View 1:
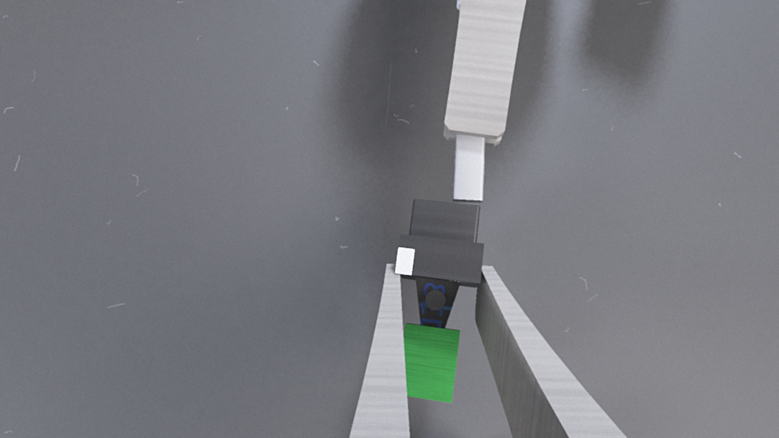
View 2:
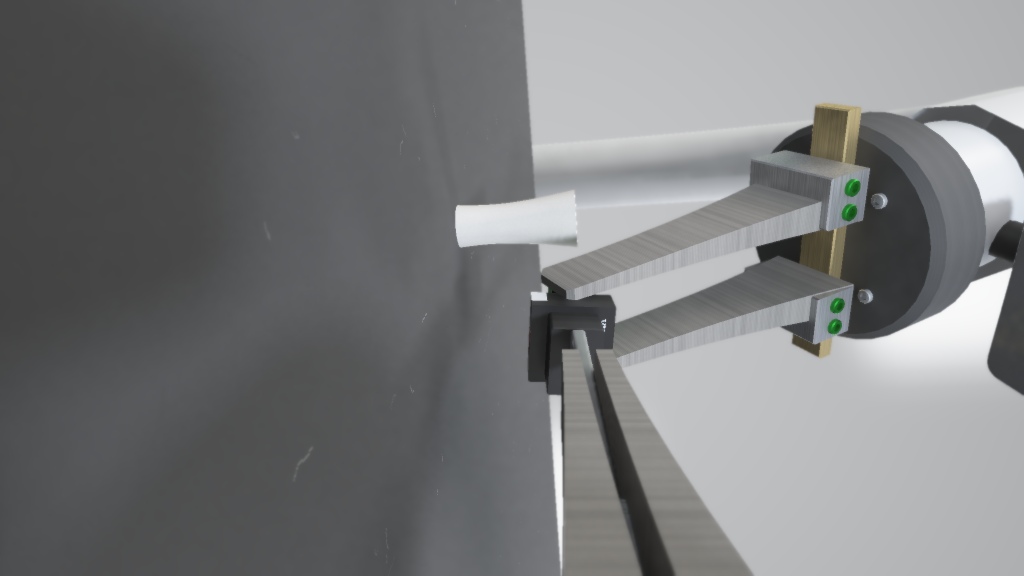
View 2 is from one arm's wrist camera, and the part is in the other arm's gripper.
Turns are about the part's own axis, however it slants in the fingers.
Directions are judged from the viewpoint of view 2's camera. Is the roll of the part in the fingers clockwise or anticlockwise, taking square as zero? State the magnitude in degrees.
7° clockwise
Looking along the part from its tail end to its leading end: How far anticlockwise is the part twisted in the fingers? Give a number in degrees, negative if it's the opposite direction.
+7
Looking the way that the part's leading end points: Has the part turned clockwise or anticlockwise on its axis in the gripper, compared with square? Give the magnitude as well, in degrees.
7° anticlockwise
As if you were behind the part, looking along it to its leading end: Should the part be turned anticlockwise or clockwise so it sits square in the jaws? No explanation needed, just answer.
Clockwise
